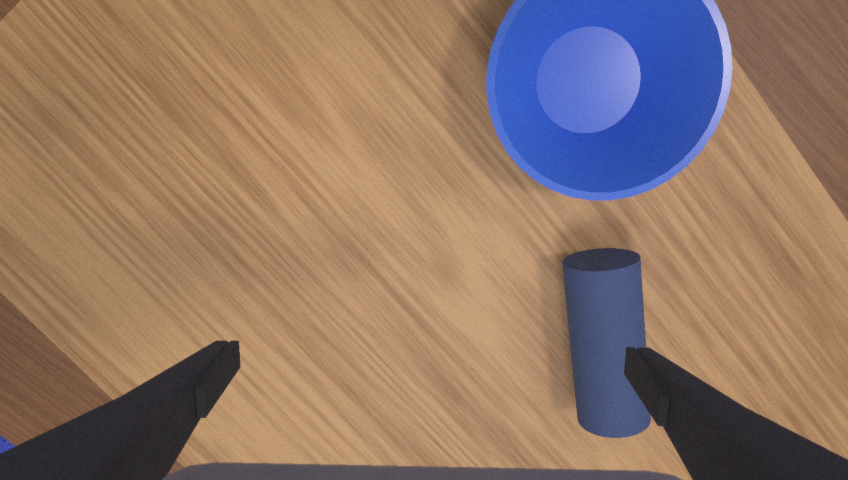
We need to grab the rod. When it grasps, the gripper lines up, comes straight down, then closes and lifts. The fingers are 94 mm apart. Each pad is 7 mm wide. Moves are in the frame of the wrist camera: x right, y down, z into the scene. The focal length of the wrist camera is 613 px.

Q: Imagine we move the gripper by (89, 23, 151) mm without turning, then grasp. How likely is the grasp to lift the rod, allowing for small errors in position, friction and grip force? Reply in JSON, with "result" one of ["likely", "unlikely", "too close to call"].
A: {"result": "likely"}

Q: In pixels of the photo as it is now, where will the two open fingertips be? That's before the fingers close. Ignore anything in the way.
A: (512, 343) and (704, 346)

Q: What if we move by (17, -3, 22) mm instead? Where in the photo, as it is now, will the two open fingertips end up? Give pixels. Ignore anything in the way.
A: (324, 328) and (661, 333)

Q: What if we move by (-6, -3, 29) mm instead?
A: (250, 325) and (572, 331)

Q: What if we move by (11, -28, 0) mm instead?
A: (285, 240) and (669, 246)

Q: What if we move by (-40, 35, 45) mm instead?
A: (157, 436) and (451, 442)

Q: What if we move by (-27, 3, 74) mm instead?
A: (225, 325) and (482, 329)

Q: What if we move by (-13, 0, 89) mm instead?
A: (276, 311) and (517, 315)
